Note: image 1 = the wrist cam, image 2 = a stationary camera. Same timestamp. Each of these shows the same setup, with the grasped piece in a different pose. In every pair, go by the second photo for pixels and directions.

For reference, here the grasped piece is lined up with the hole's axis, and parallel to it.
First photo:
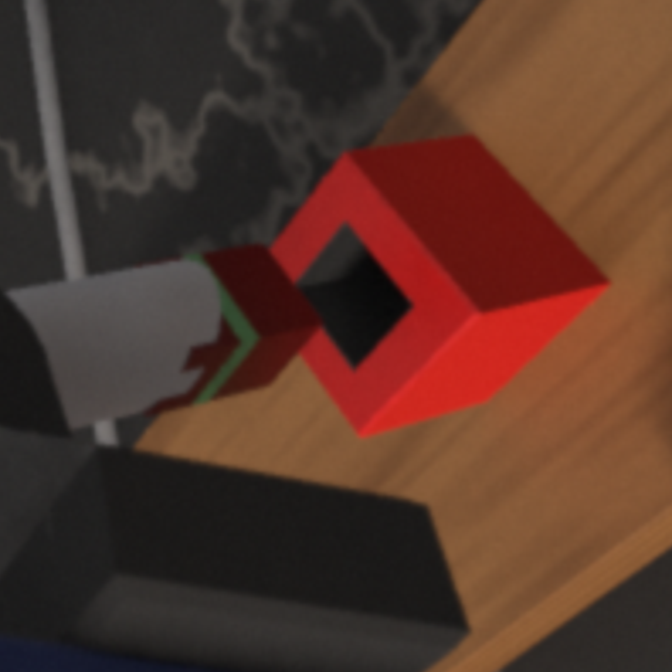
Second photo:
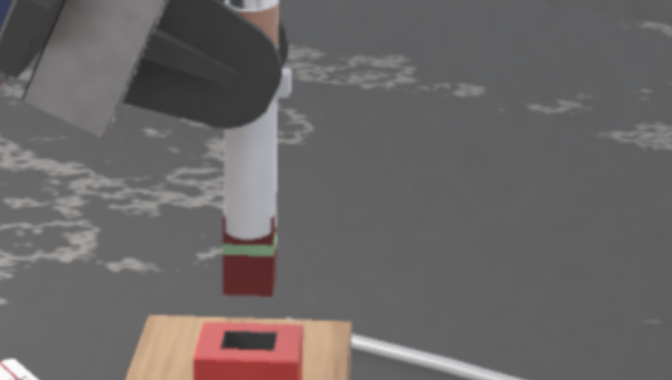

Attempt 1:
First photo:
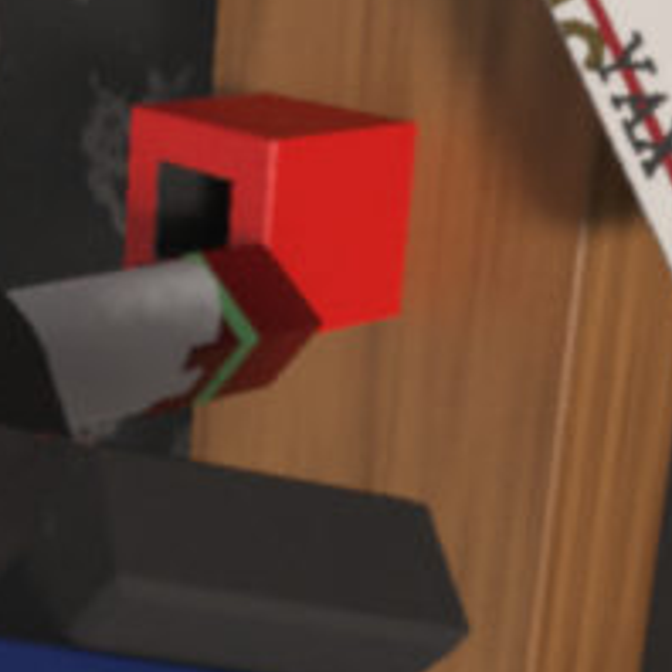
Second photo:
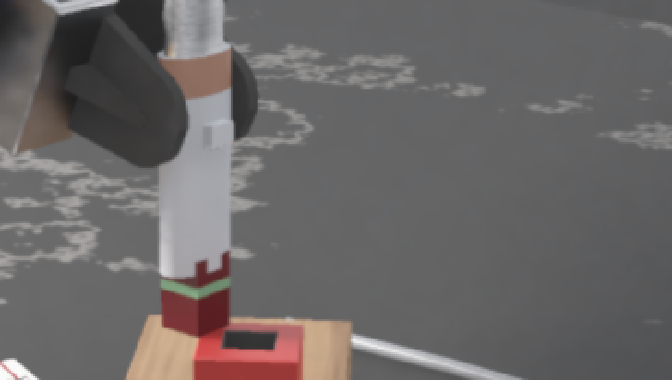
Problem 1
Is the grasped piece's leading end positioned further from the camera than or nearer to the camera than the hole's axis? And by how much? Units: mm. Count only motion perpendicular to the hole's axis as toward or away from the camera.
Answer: 8 mm further

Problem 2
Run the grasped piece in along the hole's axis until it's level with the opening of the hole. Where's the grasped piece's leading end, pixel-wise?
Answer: (195, 327)

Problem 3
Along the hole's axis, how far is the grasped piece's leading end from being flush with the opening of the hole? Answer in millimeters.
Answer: 0 mm

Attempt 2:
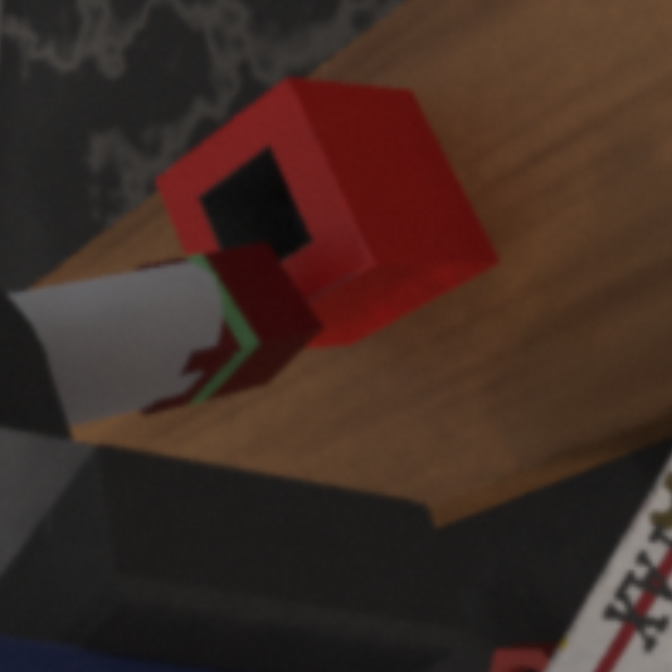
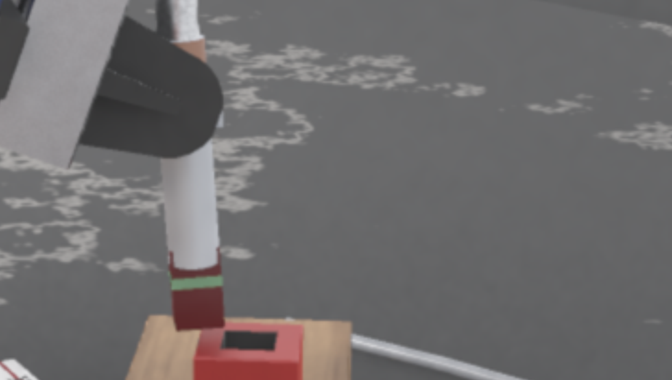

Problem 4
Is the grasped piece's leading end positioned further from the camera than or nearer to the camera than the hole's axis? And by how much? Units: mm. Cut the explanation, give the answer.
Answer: 1 mm further

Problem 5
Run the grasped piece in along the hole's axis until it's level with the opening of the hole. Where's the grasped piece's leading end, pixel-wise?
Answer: (198, 337)

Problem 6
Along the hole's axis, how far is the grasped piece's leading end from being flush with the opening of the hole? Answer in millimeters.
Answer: 3 mm
